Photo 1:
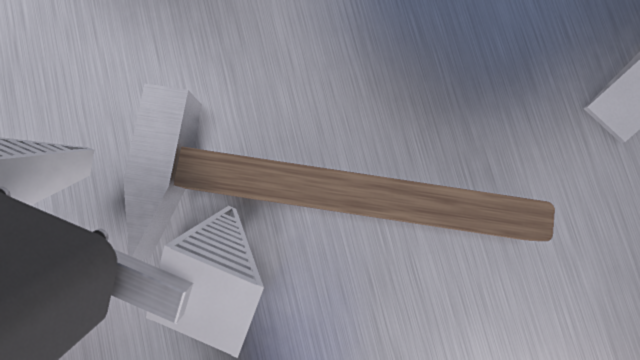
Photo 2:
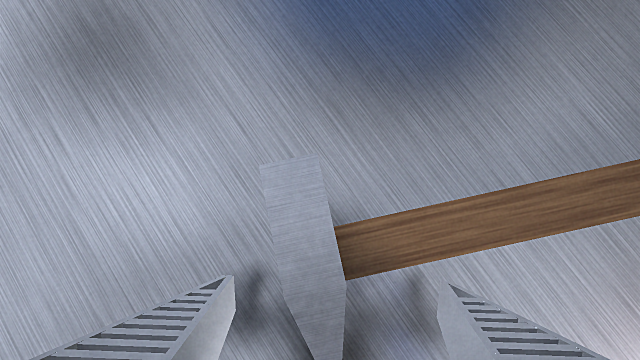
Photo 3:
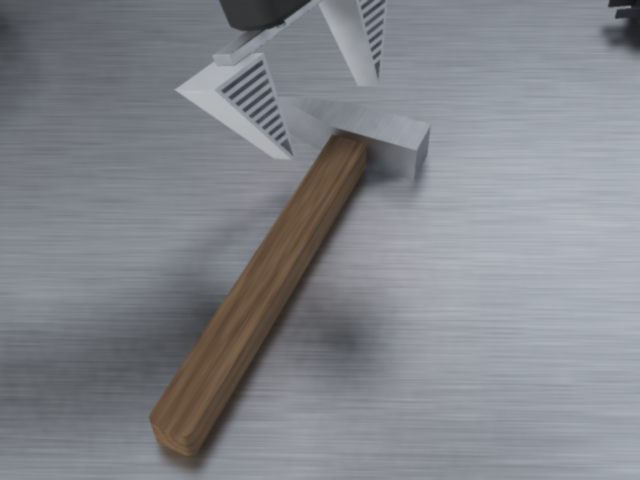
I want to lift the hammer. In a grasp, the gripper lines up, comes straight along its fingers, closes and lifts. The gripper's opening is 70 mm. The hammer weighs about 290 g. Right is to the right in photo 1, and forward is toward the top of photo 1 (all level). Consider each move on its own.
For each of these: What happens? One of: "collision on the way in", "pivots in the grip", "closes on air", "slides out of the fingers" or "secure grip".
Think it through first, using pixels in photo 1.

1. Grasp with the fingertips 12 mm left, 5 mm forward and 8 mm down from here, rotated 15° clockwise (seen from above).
Open fingertips: [90, 139] and [196, 223]
Their height above the table: 14 mm
Way in: clear.
The fingers overlap it by 12 mm from their tips.
Width at the pads: 26 mm
Once gripped, the pads press on it about 10° from head-on.
Weight: about 290 g
Center of mass: [186, 163]
The pads can hold that.
Answer: secure grip

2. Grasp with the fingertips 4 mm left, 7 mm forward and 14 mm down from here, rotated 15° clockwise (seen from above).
Open fingertips: [111, 138] and [214, 220]
Their height above the table: 9 mm
Way in: clear.
The fingers overlap it by 18 mm from their tips.
Width at the pads: 31 mm
Once gripped, the pads press on it about 5° from head-on.
Weight: about 290 g
Center of mass: [186, 163]
The pads can hold that.
Answer: secure grip

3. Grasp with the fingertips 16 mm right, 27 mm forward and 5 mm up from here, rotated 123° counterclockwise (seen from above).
Open fingertips: [180, 62] and [201, 204]
Their height above the table: 27 mm
Way in: clear.
Between the pads: nothing. They close 5 mm short of it.
Answer: closes on air

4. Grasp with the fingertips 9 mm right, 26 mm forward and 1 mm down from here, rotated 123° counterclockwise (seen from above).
Open fingertips: [170, 70] and [190, 208]
Their height above the table: 21 mm
Way in: clear.
The fingers overlap it by 3 mm from their tips.
They meet a corner or a slope.
That's too steep for friction to hold.
Answer: slides out of the fingers

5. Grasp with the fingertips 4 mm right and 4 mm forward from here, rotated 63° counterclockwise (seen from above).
Open fingertips: [108, 229] and [224, 134]
Their height above the table: 22 mm
Way in: clear.
The fingers overlap it by 3 mm from their tips.
They meet a corner or a slope.
That's too steep for friction to hold.
Answer: slides out of the fingers

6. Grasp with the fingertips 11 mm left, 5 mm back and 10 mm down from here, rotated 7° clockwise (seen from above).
Open fingertips: [85, 167] and [203, 236]
Their height above the table: 13 mm
Way in: clear.
The fingers overlap it by 13 mm from their tips.
Width at the pads: 22 mm
Once gripped, the pads press on it about 15° from head-on.
Weight: about 290 g
Center of mass: [186, 163]
The pads can hold that.
Answer: secure grip
